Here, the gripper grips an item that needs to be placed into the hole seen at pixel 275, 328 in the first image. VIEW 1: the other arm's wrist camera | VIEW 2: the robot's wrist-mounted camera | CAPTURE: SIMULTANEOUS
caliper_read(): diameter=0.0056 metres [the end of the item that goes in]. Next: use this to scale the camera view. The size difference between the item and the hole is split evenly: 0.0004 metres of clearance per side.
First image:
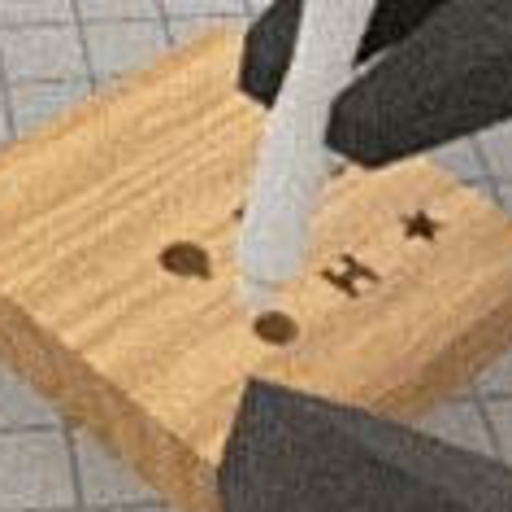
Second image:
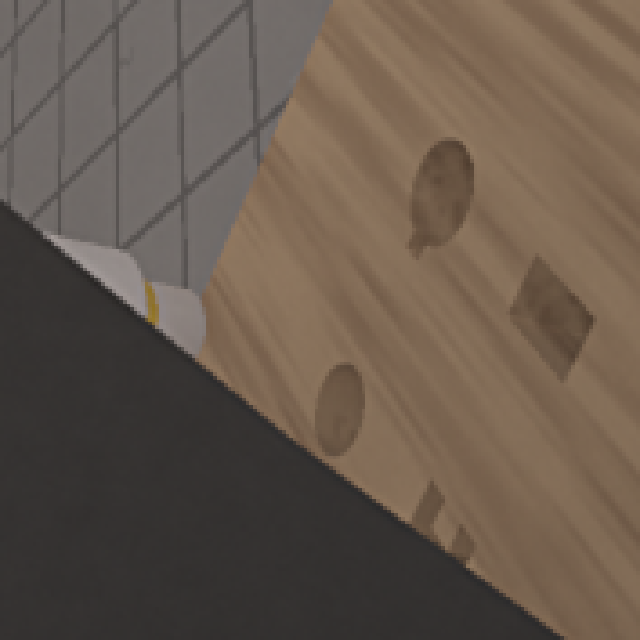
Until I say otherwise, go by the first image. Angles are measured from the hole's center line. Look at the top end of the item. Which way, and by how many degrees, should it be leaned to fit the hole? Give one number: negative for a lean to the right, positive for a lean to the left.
+4°
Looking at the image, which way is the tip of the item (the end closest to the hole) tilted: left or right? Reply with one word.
left
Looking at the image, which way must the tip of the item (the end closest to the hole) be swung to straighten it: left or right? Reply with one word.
right
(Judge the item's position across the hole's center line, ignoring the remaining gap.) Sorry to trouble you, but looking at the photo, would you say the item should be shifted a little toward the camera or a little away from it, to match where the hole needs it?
away
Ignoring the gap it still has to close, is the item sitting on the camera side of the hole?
Yes
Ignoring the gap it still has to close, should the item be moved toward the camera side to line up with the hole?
No
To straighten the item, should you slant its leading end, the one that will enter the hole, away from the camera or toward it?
away
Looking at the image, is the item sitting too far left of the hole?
Yes
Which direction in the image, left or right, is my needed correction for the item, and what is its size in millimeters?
Right, 3 mm
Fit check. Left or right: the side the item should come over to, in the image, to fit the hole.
Right
